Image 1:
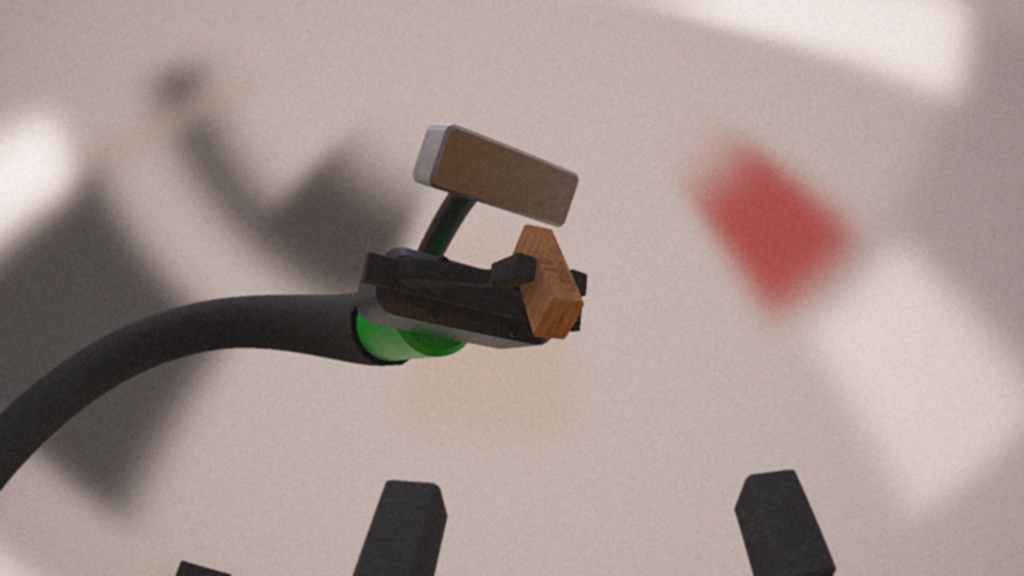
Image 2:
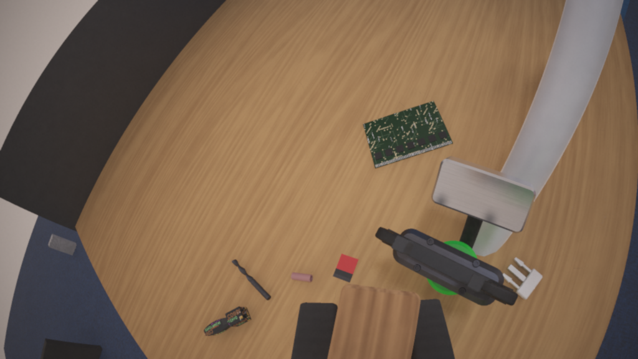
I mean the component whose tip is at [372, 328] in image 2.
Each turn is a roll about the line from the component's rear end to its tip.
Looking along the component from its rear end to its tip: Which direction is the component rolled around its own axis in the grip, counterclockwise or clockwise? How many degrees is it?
Clockwise, 10.1°
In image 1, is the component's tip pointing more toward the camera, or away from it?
Toward
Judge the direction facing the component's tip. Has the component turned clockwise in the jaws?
No
